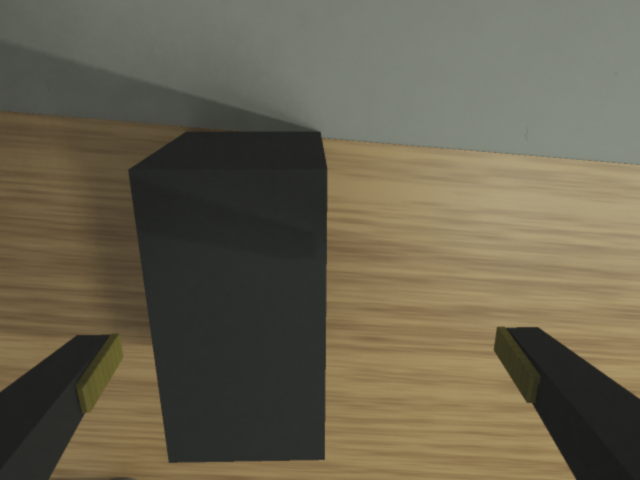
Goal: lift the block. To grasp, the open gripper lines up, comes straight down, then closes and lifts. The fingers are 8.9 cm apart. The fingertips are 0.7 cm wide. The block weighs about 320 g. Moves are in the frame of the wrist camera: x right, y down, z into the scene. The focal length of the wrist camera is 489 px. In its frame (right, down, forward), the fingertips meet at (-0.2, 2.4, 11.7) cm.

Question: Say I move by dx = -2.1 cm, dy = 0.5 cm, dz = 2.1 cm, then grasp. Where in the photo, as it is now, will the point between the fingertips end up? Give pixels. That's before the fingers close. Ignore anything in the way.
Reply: (236, 343)

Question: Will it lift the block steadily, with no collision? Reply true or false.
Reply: false
